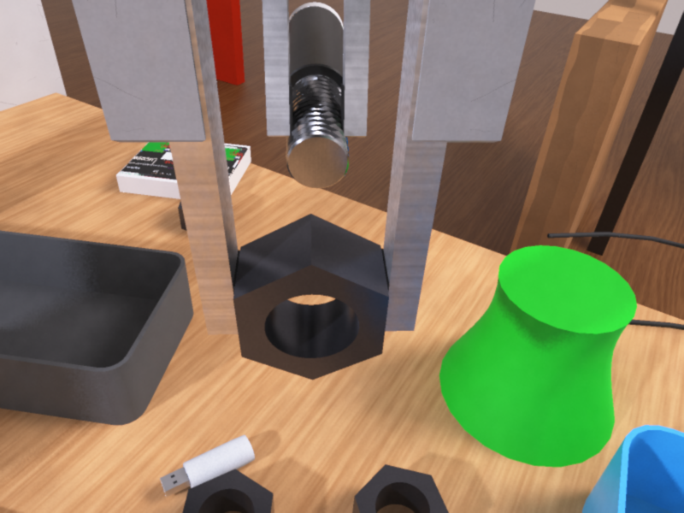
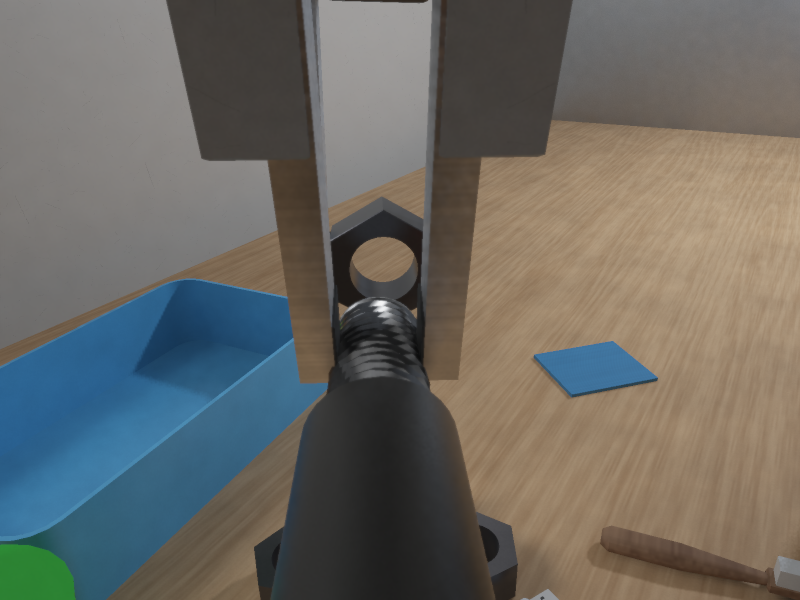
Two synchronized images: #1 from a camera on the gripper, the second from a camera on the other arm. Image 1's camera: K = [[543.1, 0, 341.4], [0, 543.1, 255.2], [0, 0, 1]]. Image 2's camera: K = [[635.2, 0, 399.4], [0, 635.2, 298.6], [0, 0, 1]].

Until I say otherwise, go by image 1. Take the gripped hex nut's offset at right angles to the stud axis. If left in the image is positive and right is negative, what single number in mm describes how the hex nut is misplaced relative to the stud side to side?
+2.5 mm
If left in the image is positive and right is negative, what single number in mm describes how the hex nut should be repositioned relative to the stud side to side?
-2.5 mm
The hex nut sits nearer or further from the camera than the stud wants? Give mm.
Further, 0.7 mm.
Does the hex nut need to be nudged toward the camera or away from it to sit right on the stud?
Toward it
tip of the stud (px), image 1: (317, 163)
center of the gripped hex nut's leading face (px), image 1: (311, 274)
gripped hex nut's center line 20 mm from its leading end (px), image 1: (312, 327)
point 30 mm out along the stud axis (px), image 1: (318, 213)
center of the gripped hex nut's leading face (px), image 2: (383, 269)
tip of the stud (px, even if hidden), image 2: (378, 335)
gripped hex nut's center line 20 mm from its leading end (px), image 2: (382, 252)
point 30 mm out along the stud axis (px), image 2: (377, 296)
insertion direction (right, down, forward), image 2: [0.04, 0.36, -0.93]
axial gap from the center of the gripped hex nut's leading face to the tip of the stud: 5.82 cm
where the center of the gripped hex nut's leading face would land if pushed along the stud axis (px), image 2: (387, 337)
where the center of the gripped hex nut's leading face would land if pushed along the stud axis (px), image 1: (311, 165)
